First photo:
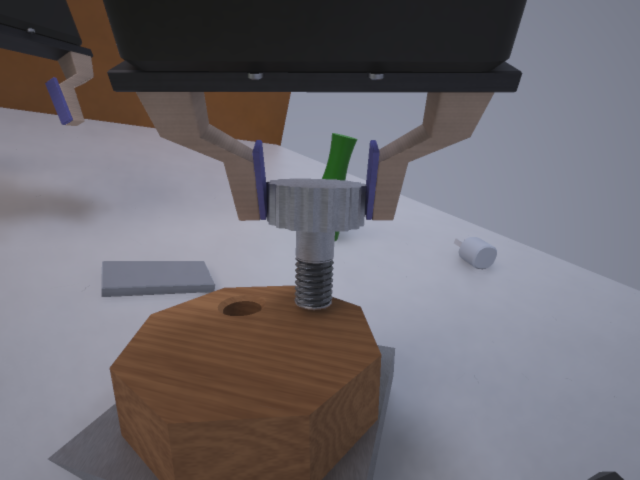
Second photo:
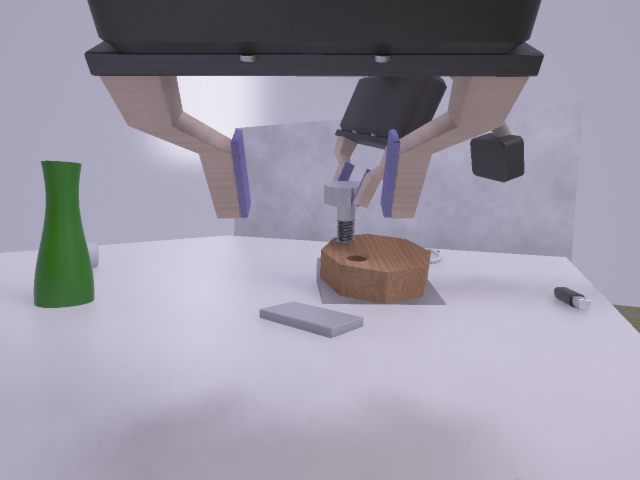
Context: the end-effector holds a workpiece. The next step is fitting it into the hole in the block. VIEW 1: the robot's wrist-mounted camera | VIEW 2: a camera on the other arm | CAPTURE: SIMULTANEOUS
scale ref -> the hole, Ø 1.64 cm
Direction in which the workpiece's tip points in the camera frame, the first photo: [-0.03, 0.97, 0.25]
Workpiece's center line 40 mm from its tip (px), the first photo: (316, 208)
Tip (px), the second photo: (345, 241)
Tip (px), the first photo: (313, 302)
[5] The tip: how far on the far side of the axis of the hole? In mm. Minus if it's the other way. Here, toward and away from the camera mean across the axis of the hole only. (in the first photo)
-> -7.6
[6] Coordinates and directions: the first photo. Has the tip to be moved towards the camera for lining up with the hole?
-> No
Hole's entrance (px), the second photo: (356, 256)
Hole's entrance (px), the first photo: (242, 305)
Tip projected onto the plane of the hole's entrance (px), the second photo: (345, 244)
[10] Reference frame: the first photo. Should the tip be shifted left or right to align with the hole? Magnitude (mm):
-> Left, 30.1 mm
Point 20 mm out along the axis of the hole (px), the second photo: (358, 233)
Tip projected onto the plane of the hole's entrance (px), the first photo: (313, 309)
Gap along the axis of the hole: 2.9 mm
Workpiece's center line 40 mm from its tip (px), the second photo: (346, 196)
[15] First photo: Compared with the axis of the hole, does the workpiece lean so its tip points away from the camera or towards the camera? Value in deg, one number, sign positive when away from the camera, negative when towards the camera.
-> -1.3
